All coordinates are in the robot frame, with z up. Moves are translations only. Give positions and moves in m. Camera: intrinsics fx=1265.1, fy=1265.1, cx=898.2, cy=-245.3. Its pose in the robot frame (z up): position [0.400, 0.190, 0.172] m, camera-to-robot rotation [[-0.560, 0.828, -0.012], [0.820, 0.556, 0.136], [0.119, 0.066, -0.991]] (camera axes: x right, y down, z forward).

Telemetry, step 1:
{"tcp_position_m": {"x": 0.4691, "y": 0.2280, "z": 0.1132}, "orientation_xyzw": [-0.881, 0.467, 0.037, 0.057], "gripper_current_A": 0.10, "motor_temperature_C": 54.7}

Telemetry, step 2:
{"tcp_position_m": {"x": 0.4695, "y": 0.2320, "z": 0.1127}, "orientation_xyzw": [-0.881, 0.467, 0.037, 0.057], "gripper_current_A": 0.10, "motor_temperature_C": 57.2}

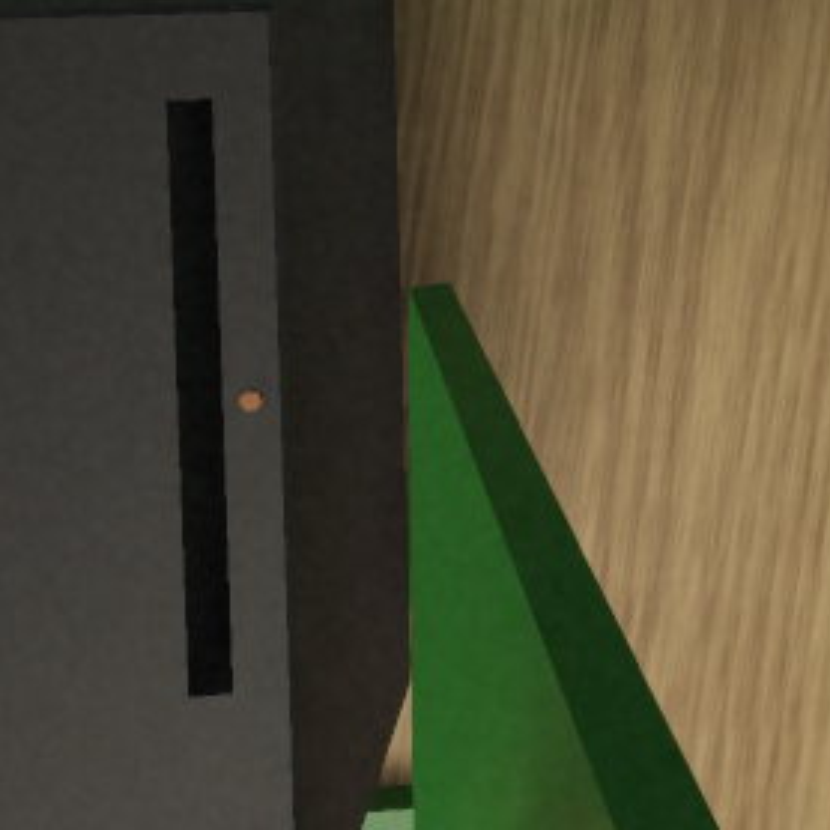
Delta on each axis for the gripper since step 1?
{"x": 0.0004, "y": 0.0040, "z": -0.0005}
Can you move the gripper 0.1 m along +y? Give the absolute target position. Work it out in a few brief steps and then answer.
Now at {"x": 0.4695, "y": 0.2320, "z": 0.1127}
Move by {"x": 0.0000, "y": 0.1000, "z": 0.0000}
x: 0.4695 + 0.0000 = 0.4695
y: 0.2320 + 0.1000 = 0.3320
z: 0.1127 + 0.0000 = 0.1127
So: {"x": 0.4695, "y": 0.3320, "z": 0.1127}
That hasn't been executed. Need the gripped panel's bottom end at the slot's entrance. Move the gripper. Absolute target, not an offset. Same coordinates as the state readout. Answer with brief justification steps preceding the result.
Now at {"x": 0.4695, "y": 0.2320, "z": 0.1127}
Move by {"x": -0.0027, "y": -0.0302, "z": -0.0057}
x: 0.4695 - 0.0027 = 0.4668
y: 0.2320 - 0.0302 = 0.2018
z: 0.1127 - 0.0057 = 0.1070
So: {"x": 0.4668, "y": 0.2018, "z": 0.1070}
